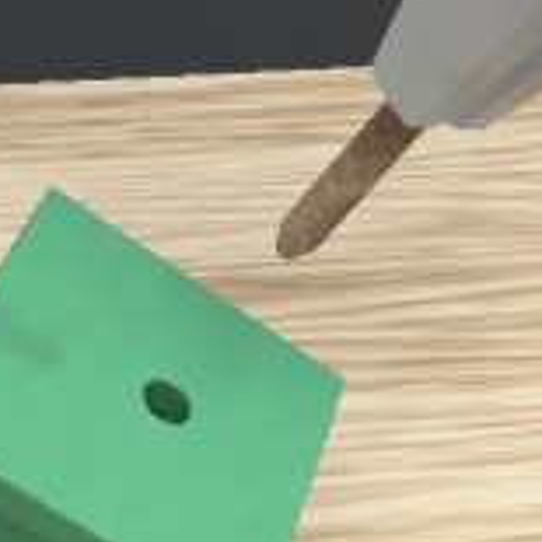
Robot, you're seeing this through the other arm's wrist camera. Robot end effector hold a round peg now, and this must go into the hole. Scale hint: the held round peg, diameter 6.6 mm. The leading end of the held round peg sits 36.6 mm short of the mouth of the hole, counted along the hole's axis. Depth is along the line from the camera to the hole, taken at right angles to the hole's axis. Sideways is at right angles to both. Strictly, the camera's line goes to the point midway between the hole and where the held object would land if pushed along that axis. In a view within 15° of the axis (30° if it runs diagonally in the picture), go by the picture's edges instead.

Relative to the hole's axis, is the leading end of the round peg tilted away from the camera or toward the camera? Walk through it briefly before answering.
If it were straight, the round peg would be seen about 55° from end-on
It's seen about 60° from end-on
Its tail end leans 60 - 55 = 5° away from the camera, so its leading end points toward the camera
=> toward
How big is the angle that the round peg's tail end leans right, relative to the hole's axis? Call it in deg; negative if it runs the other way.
+2
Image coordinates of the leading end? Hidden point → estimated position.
x=283, y=252
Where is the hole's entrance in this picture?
x=167, y=401
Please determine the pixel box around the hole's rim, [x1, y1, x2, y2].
[142, 379, 191, 424]
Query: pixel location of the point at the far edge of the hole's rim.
x=178, y=388
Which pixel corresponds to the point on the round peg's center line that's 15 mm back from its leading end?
x=345, y=183
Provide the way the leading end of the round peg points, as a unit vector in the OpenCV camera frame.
[-0.60, 0.57, 0.56]
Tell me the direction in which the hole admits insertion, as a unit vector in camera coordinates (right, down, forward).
[-0.54, 0.54, 0.64]
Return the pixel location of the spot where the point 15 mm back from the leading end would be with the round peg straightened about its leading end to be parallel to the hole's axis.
x=338, y=184
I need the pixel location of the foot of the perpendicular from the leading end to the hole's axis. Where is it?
x=286, y=255
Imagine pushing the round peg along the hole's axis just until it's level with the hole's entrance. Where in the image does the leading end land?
x=164, y=398
